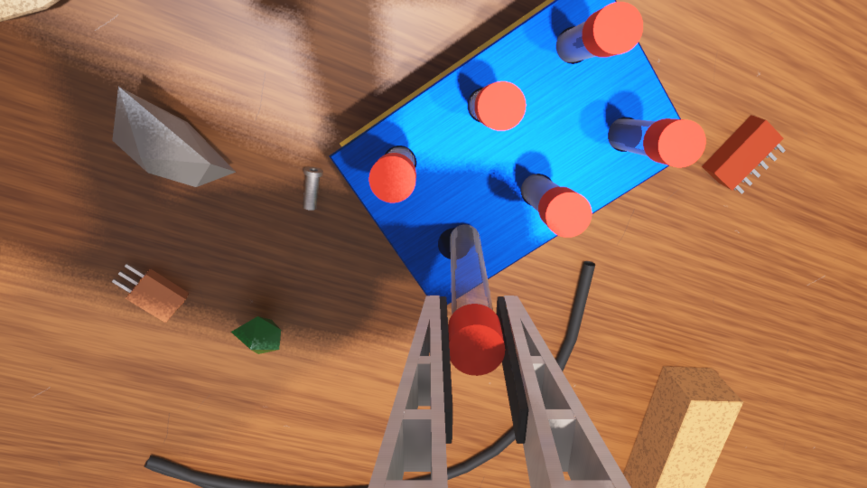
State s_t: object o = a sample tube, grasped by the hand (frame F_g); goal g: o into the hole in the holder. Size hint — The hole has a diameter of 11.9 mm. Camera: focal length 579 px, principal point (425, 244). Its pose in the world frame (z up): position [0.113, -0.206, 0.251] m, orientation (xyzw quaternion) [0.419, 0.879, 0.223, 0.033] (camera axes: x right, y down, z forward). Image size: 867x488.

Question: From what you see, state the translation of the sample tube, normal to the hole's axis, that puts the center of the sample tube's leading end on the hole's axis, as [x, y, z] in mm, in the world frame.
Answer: [4.3, -1.2, 0.0]
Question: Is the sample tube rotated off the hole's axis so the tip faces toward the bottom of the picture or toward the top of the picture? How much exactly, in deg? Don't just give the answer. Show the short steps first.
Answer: Tip at (464, 238)
50 mm back along its center line: (470, 293)
If it were straight, that would be at (477, 279)
The difference has a component of 13.8 px toward the bottom of the picture
At about 3.48 px/mm, that's 13.8 / 3.48 = 4.0 mm
Its tail end leans asin(4.0 / 50) = 5° that way, so its tip points toward the top of the picture
Answer: 5 degrees up
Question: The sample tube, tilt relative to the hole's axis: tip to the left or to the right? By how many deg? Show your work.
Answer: Tip at (464, 238)
50 mm back along its center line: (470, 293)
If it were straight, that would be at (477, 279)
The difference has a component of 6.1 px to the left
At about 3.65 px/mm, that's 6.1 / 3.65 = 1.7 mm
Its tail end leans asin(1.7 / 50) = 2° that way, so its tip points to the right
Answer: 2 degrees right
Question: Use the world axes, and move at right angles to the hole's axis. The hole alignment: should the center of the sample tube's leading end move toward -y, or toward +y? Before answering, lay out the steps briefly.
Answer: Move to the right ≈ -3.7 mm, along [-0.65, 0.75, 0.13]
Move toward the bottom of the picture ≈ 2.6 mm, along [0.76, 0.62, 0.19]
y: -3.7 × 0.75 + 2.6 × 0.62 = -1.2 mm
Answer: -y
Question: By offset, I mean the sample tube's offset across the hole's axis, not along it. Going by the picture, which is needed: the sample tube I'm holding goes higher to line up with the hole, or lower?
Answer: lower
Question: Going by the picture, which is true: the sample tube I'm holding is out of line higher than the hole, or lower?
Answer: higher
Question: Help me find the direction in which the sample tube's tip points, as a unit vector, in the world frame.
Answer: [-0.02, 0.20, -0.98]
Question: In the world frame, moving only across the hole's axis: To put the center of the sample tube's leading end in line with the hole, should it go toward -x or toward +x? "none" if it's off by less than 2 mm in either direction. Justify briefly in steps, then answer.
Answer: Move to the right ≈ -3.7 mm, along [-0.65, 0.75, 0.13]
Move toward the bottom of the picture ≈ 2.6 mm, along [0.76, 0.62, 0.19]
x: -3.7 × -0.65 + 2.6 × 0.76 = 4.4 mm
Answer: +x
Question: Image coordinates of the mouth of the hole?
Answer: (454, 243)
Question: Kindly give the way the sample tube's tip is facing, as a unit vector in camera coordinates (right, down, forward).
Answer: [0.03, -0.31, 0.95]
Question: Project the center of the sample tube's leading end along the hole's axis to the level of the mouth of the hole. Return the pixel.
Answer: (464, 236)
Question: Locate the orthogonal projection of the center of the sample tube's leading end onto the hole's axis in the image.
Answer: (454, 245)
